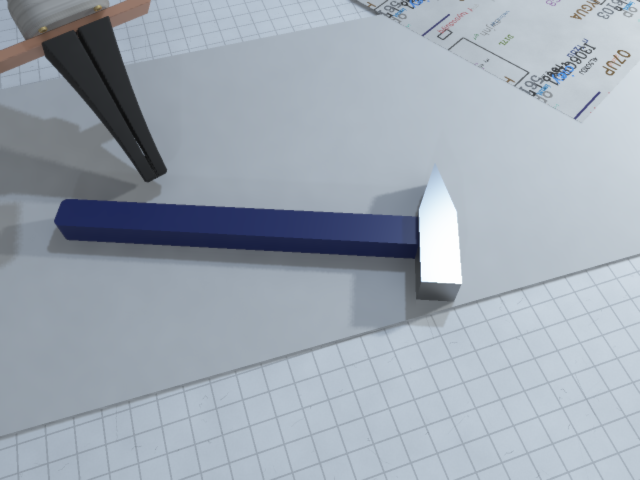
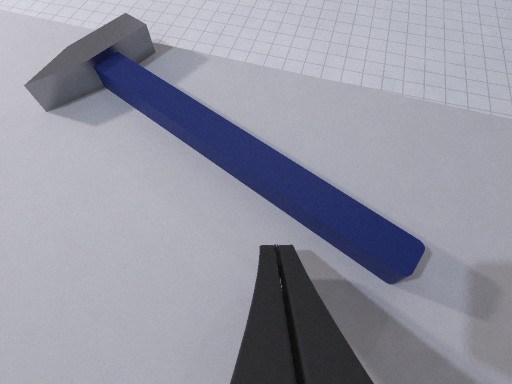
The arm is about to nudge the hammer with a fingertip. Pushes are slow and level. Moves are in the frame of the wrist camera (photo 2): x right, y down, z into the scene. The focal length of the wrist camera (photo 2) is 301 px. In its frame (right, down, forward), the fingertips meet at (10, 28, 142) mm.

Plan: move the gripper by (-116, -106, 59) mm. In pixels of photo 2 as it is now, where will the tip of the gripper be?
(96, 75)

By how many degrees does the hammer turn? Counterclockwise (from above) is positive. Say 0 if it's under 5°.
0

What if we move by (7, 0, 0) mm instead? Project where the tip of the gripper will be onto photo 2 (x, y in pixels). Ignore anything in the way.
(290, 250)
